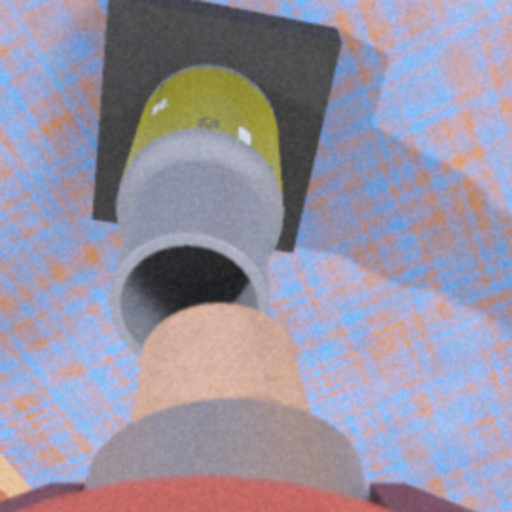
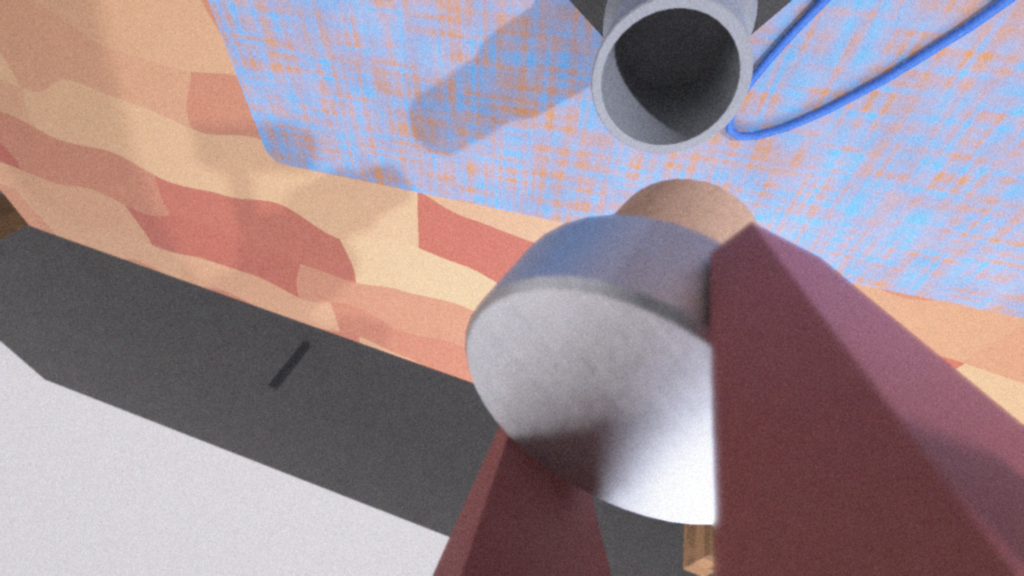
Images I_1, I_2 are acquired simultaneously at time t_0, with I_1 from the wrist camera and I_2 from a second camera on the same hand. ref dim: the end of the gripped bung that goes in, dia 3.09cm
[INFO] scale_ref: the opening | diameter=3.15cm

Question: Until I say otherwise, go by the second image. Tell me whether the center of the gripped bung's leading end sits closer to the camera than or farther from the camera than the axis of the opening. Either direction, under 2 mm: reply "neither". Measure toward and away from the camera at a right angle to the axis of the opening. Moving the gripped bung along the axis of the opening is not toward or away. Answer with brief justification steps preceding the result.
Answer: The second image: leading end at (682, 245), opening at (667, 83)
The first image: leading end at (218, 361), opening at (189, 308)
Let g be the gap along the axis, d the offset away from the second image's camera, and s the offset to the right in the second image
s ≈ 6.1 mm
In the second image it looks 28.1 mm out along the axis: 0.33 g + 0.94 d - 0.07 s = 28.1
In the first image it looks 8.6 mm out along the axis: 0.49 g - 0.62 d - 0.61 s = 8.6
Solving: g = 44.0 mm, d = 14.9 mm
Answer: Farther

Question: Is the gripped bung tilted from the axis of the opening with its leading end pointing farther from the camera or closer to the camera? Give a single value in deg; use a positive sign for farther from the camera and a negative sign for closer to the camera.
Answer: 5

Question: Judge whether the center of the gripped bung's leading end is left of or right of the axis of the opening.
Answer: Right

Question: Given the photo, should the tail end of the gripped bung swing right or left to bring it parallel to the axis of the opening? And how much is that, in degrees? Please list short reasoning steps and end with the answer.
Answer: Leading end at (682, 245)
30 mm back along its center line: (633, 350)
If it were straight, that would be at (676, 370)
The difference has a component of 44.7 px left
At about 7.17 px/mm, that's 44.7 / 7.17 = 6.2 mm
Its tail end leans asin(6.2 / 30) = 12° that way, so its leading end points right
Answer: Right, 12 deg

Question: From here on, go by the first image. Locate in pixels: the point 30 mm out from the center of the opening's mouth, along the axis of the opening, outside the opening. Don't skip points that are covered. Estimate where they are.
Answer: (181, 383)

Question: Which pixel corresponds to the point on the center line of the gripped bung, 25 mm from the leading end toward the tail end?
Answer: (224, 473)

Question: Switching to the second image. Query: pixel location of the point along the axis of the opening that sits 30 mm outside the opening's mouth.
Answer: (658, 139)

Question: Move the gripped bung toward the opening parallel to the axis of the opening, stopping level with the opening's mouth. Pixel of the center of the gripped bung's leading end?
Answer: (687, 142)

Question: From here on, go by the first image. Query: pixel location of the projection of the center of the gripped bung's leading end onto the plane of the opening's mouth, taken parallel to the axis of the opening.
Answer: (224, 252)
